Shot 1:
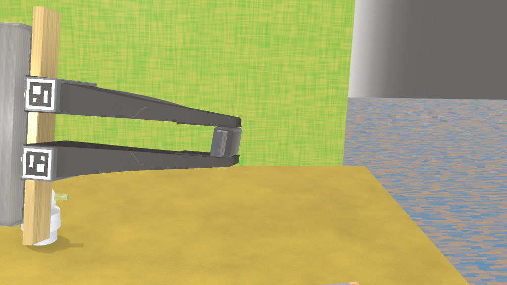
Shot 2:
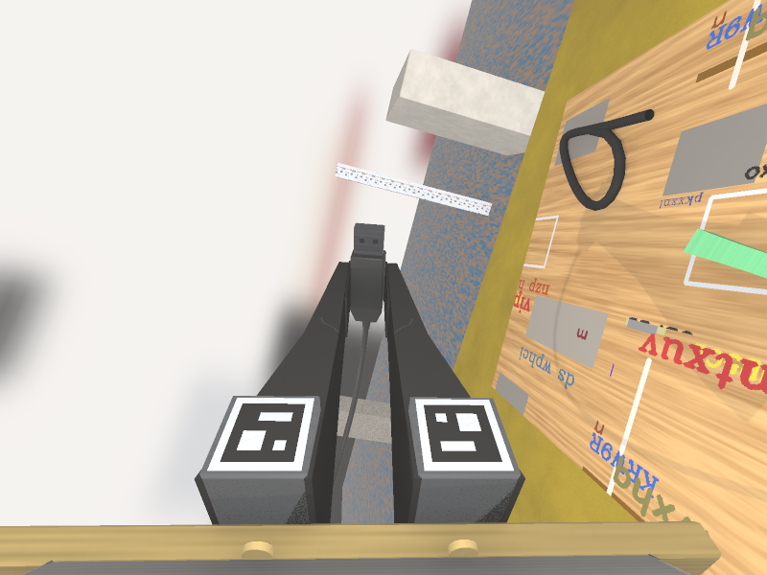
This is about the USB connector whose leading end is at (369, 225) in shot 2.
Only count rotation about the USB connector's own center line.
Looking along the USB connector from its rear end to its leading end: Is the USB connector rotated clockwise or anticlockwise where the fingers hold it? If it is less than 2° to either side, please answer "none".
anticlockwise
